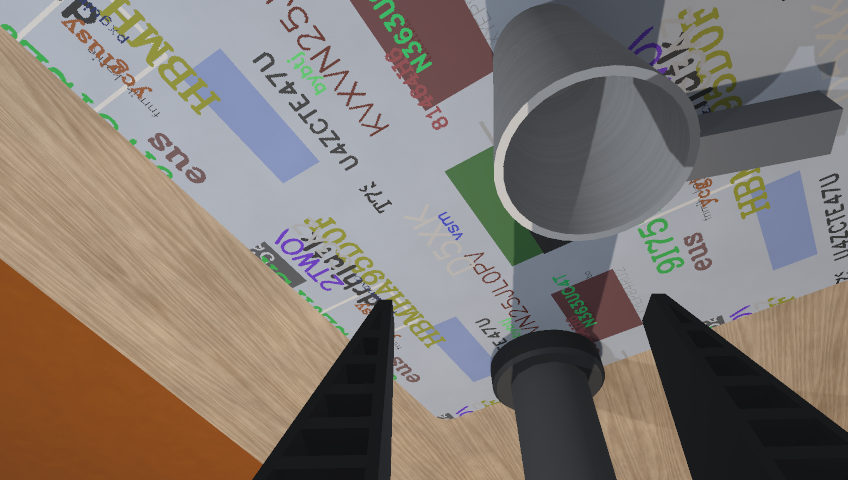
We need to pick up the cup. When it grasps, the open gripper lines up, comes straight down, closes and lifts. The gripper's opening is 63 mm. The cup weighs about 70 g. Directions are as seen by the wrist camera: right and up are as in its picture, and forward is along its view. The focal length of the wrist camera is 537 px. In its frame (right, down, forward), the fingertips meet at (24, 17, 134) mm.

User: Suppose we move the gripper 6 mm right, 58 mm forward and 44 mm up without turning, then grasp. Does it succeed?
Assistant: No

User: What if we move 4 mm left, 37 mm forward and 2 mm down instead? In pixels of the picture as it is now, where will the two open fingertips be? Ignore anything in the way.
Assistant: (386, 303) and (583, 298)

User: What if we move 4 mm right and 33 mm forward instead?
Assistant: (411, 298) and (614, 294)

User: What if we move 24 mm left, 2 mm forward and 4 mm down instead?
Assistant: (300, 327) and (549, 322)
